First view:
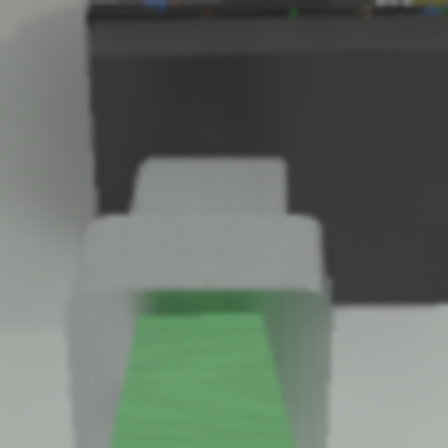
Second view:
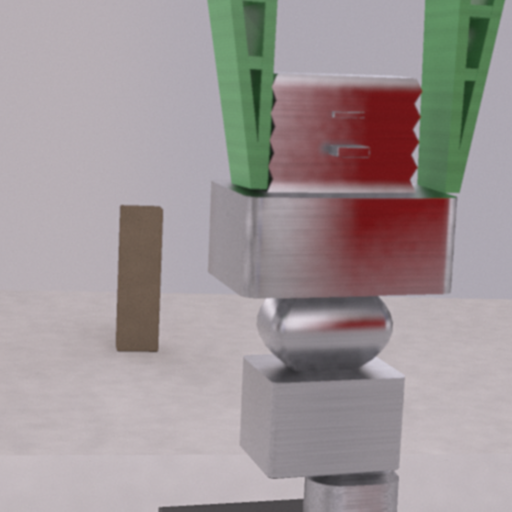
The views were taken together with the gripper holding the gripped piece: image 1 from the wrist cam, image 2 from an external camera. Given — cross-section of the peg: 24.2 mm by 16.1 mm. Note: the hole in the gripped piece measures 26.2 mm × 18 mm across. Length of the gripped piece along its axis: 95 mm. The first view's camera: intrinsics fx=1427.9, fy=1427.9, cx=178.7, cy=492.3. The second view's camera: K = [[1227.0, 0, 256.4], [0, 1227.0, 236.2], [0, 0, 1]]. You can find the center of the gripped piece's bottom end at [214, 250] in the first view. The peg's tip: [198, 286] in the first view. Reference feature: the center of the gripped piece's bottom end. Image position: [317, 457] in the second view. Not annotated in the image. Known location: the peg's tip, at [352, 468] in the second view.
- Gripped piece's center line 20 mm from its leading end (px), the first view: [211, 302]
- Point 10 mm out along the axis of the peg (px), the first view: [199, 312]
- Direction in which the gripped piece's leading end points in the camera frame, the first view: [0.05, -0.57, 0.82]
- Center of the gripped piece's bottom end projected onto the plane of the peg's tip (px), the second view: [317, 466]
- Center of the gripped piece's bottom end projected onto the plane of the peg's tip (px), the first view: [214, 245]
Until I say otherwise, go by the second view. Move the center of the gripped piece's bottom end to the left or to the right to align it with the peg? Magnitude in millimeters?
Right, 8.8 mm
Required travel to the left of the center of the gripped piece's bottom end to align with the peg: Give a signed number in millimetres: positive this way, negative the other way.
-8.8
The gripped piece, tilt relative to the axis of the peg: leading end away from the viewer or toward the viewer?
Away
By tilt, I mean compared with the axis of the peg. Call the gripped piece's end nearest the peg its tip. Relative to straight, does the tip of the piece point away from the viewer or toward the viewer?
away
